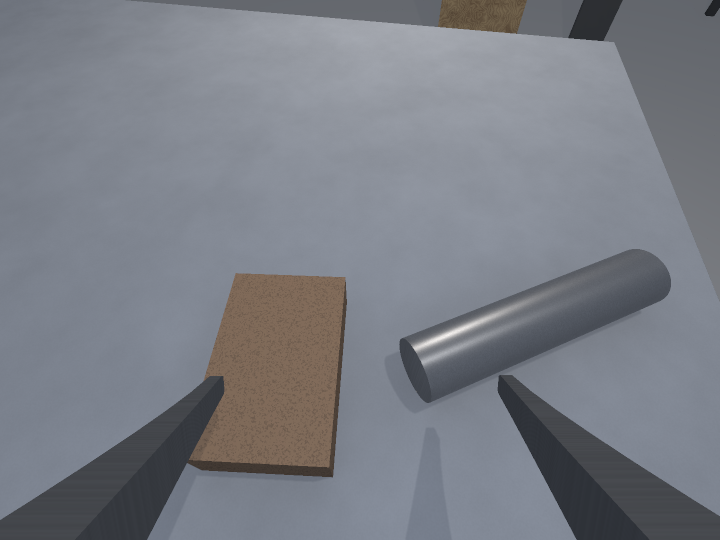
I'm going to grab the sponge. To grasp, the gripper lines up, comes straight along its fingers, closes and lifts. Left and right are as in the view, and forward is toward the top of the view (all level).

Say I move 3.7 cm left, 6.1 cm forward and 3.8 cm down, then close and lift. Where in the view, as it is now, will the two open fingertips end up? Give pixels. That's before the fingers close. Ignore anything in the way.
[200, 298] and [385, 298]

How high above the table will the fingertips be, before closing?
2.1 cm

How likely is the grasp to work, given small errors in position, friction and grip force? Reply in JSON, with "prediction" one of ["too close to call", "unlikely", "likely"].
{"prediction": "likely"}
